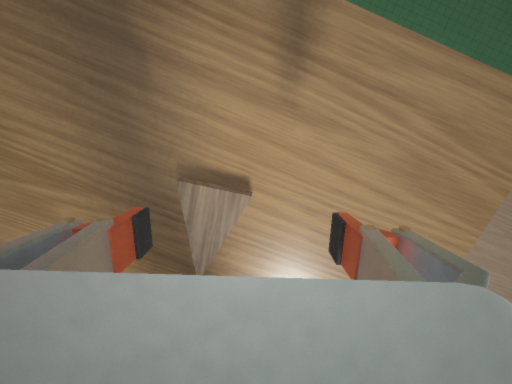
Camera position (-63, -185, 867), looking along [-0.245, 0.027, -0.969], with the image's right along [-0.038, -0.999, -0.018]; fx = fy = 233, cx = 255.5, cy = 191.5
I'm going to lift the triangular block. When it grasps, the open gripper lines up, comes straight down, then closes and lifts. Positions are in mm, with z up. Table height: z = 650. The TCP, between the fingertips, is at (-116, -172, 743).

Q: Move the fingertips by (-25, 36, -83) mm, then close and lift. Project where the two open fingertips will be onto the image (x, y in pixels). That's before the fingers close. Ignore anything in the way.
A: (157, 218) and (264, 220)

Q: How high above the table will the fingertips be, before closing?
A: 10 mm

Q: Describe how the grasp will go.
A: It's held firmly, and lifts cleanly.
